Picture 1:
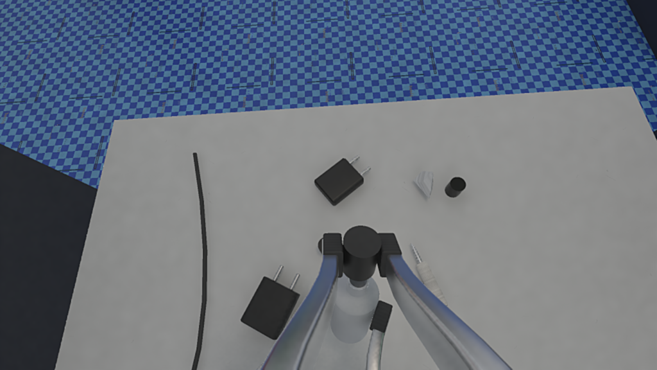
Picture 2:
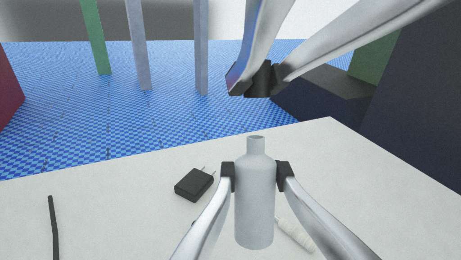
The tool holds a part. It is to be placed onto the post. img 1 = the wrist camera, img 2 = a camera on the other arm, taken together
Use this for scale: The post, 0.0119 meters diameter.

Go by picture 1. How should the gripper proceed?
Shift the part 1.3 mm right and 5.3 mm to the far side. Then guide it straight on.
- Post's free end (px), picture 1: [358, 279]
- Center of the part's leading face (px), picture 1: [358, 265]
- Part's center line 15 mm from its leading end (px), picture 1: [361, 248]
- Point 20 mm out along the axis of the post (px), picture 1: [361, 261]
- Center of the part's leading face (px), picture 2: [256, 97]
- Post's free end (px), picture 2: [255, 136]
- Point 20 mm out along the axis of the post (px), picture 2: [256, 105]
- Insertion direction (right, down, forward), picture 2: [0.00, 0.98, 0.20]
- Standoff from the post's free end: 25.2 mm
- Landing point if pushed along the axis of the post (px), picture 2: [256, 138]
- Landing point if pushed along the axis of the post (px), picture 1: [354, 287]
